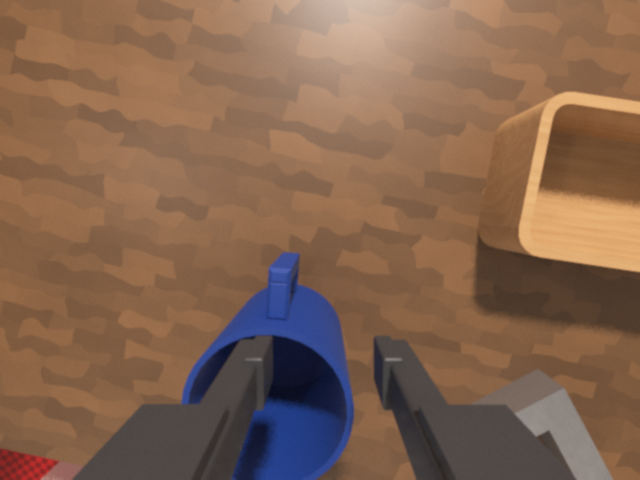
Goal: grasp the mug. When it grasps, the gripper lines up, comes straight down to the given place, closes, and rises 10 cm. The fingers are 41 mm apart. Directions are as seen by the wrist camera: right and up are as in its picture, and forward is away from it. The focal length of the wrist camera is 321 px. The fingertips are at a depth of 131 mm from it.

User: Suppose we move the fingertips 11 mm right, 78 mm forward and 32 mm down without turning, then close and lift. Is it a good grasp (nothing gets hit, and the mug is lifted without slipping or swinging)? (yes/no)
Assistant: yes

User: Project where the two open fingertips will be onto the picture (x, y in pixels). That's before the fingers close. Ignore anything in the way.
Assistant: [307, 362] and [370, 362]
